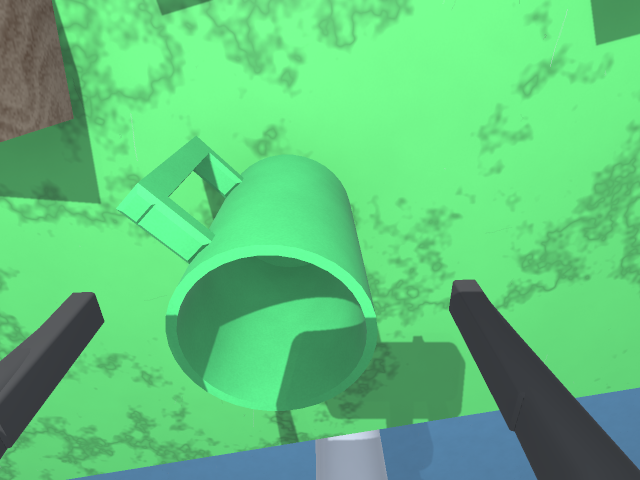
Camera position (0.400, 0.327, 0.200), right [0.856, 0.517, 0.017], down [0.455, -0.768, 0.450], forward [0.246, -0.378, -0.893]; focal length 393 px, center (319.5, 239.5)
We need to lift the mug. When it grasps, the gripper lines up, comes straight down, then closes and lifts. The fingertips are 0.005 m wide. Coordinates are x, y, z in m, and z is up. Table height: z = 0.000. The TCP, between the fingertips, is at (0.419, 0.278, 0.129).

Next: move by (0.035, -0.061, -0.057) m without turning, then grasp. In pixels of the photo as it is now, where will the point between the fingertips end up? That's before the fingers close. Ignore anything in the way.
(291, 358)

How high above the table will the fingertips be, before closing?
0.072 m

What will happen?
A finger catches its edge, and pushes it aside.

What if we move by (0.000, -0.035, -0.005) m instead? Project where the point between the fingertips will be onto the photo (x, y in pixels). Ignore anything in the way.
(214, 382)

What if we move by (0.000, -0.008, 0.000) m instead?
(259, 324)
